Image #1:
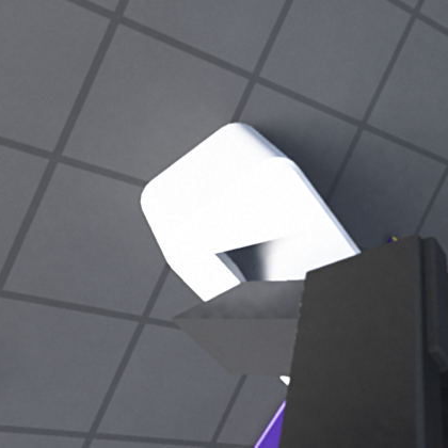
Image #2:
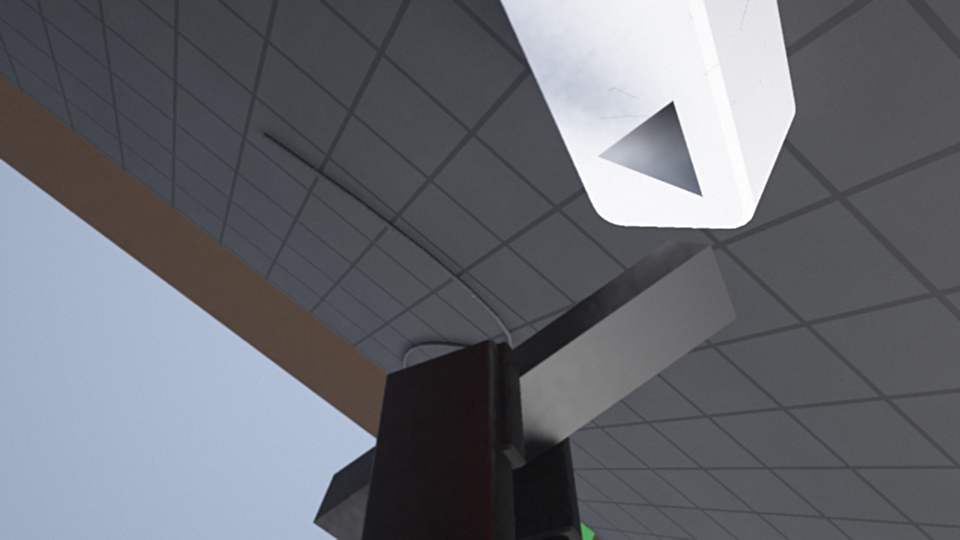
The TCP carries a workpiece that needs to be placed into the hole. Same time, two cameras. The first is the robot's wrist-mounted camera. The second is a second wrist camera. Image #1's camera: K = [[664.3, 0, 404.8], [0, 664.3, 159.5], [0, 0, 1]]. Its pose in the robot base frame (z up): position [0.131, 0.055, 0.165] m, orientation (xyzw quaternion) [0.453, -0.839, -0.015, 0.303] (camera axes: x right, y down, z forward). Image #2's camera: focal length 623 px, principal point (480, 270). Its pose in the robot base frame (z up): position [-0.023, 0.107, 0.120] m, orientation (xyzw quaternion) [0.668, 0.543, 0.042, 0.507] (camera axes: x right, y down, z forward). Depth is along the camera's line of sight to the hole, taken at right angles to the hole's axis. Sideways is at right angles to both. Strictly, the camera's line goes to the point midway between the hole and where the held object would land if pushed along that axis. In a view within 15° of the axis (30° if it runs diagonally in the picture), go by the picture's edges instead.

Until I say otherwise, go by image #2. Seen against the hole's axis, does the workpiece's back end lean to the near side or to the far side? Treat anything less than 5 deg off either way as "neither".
far side
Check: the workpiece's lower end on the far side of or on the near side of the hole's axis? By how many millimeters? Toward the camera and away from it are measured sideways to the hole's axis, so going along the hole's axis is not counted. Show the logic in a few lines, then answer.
Image #2: tip at (704, 267), hole at (656, 153)
Image #1: tip at (215, 324), hole at (263, 266)
Let g be the gap along the axis, d the offset away from image #2's camera, and s the offset to the right in image #2
s ≈ 16.1 mm
In image #2 it looks 12.8 mm out along the axis: 0.7 g + 0.71 d - 0.07 s = 12.8
In image #1 it looks 3.4 mm out along the axis: 0.54 g - 0.73 d - 0.42 s = 3.4
Solving: g = 19.4 mm, d = 0.5 mm
=> far side, 0.5 mm
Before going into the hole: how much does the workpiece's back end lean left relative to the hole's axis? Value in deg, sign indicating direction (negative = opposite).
27
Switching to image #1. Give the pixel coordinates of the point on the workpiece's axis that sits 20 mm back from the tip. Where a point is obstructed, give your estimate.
(289, 324)
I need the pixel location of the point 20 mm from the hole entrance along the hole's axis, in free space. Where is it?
(295, 308)
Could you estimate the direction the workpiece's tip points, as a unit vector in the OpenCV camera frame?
[-0.82, 0.13, 0.56]
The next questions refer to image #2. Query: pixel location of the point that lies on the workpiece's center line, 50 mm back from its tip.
(457, 440)
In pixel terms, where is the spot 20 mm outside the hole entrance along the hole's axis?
(614, 227)
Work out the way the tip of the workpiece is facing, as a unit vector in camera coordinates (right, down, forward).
[0.82, -0.57, 0.00]
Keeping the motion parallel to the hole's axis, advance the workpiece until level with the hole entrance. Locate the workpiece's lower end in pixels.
(738, 190)
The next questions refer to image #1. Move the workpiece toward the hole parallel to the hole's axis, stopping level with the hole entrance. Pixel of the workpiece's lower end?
(192, 279)
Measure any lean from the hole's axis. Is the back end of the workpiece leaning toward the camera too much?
Yes
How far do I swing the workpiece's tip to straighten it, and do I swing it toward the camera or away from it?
8°, toward the camera
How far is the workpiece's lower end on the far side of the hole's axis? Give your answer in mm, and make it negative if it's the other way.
-7.2
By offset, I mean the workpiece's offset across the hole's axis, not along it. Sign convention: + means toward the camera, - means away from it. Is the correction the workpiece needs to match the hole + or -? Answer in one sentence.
The correction is -.
